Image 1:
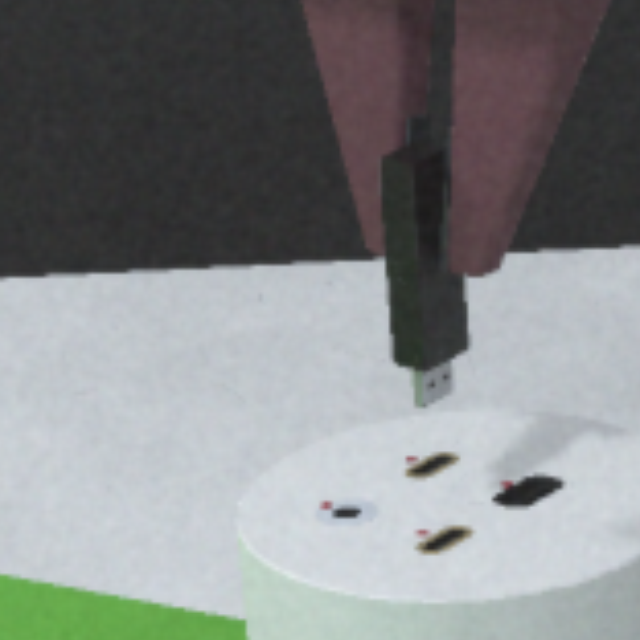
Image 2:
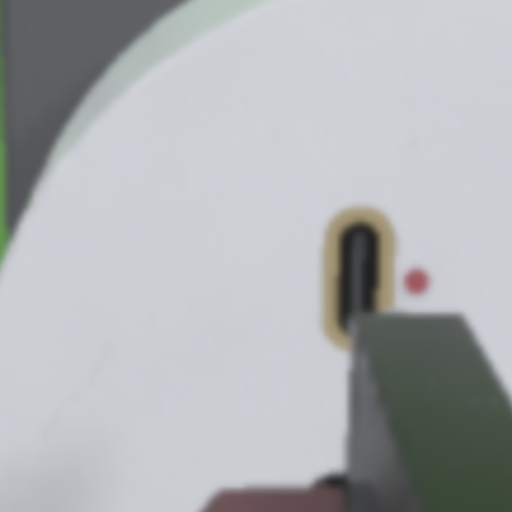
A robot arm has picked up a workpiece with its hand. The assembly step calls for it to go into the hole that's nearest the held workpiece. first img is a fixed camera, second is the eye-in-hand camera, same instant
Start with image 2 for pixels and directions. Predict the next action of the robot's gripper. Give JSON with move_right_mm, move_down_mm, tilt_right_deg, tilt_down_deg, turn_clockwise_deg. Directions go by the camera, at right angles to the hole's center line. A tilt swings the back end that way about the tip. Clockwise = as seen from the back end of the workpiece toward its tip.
{"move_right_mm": 0.0, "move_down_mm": 0.0, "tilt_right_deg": 0, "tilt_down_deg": 0, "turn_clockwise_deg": 0}
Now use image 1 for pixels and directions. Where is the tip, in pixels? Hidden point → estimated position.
(434, 398)
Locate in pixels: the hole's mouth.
(444, 540)
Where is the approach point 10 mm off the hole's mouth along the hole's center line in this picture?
(440, 483)
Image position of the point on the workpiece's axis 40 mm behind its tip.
(417, 157)
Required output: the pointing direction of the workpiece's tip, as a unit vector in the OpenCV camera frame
[0.06, 0.91, 0.40]
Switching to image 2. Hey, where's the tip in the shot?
(391, 370)
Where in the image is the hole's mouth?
(358, 280)
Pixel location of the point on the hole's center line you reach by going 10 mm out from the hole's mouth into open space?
(370, 313)
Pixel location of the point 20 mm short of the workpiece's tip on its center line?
(431, 478)
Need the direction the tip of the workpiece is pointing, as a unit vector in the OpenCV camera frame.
[-0.01, -0.33, 0.94]
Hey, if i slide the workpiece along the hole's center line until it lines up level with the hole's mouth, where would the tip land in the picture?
(358, 280)
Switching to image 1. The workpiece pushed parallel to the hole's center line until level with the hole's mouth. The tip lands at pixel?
(444, 540)
